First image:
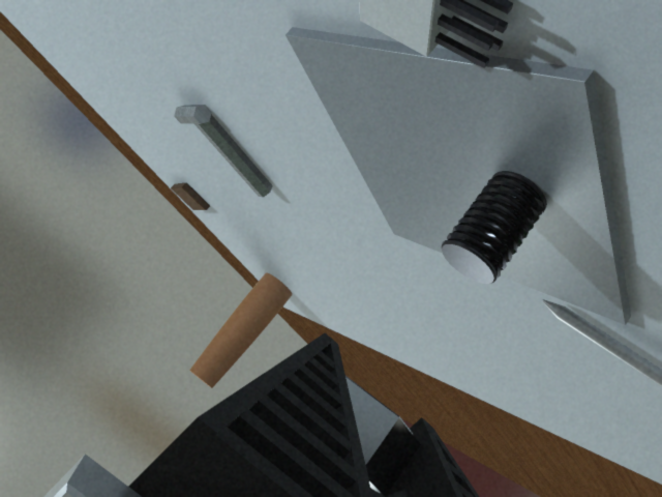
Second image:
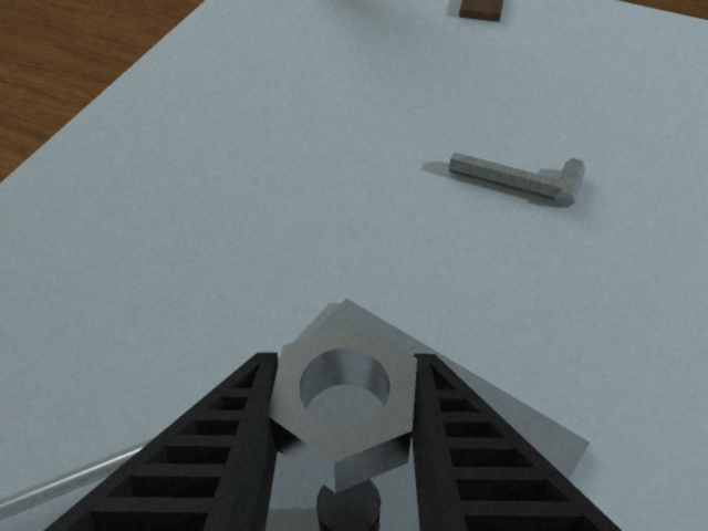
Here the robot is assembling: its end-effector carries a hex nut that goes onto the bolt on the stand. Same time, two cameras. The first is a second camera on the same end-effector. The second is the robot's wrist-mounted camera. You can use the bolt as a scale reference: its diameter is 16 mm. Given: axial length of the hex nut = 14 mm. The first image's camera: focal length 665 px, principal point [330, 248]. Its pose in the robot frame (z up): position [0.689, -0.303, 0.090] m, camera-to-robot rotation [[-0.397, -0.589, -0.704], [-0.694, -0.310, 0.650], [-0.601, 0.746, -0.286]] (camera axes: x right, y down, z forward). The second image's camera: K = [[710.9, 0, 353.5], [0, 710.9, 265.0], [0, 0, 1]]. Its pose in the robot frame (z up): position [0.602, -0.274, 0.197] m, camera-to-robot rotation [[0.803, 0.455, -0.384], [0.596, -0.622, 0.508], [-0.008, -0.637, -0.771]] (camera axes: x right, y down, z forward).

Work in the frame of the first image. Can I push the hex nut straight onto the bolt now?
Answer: Yes. It's lined up and straight, so guide it straight on.
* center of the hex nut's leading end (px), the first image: [367, 402]
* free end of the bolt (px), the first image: [467, 264]
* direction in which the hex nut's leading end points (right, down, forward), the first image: [0.60, -0.74, 0.29]
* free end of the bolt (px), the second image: [348, 501]
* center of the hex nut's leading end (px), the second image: [345, 421]
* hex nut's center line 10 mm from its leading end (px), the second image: [344, 396]
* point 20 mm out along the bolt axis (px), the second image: [347, 466]
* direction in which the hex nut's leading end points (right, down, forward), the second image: [0.00, 0.64, 0.77]
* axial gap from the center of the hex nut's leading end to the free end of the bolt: 41 mm
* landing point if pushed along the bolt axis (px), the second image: [348, 500]
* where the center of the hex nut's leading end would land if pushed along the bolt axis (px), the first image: [466, 264]
